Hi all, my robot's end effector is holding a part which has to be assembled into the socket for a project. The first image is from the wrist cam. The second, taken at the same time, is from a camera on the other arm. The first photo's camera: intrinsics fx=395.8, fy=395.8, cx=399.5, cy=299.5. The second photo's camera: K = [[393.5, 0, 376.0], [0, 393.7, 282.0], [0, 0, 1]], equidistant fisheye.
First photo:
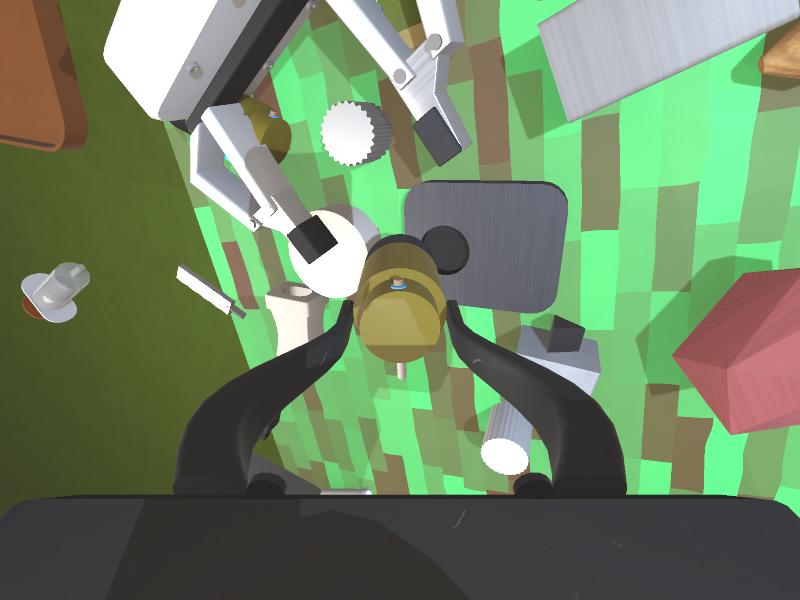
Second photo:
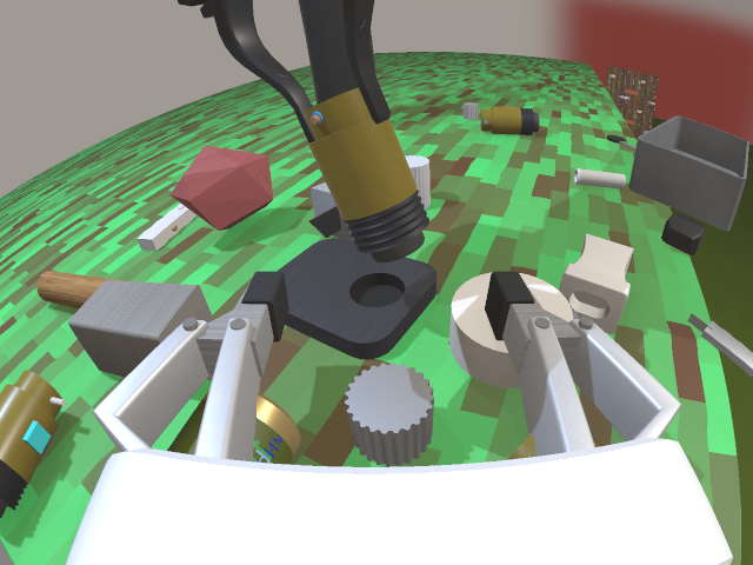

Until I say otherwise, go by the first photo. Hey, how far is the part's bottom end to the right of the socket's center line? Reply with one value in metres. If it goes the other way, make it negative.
-0.013
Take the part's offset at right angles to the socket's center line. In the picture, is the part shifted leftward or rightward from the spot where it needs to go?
It's shifted leftward.
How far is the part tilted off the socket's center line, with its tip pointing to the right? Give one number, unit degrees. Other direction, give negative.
-21
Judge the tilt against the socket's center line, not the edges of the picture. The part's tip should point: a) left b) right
b
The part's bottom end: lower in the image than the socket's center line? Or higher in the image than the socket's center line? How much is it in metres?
0.000 m
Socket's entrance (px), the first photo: (444, 250)
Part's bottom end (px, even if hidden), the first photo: (400, 263)
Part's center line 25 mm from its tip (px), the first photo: (400, 284)
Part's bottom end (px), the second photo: (399, 249)
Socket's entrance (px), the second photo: (377, 289)
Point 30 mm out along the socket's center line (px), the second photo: (371, 230)
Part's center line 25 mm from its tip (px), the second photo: (374, 190)
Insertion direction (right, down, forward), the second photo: [0.08, 0.80, 0.60]
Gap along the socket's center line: 0.025 m
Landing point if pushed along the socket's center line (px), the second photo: (402, 298)
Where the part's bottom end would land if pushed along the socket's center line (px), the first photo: (418, 247)
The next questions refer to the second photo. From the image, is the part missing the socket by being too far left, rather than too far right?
No
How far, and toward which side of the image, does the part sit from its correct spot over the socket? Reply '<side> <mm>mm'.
right 10mm
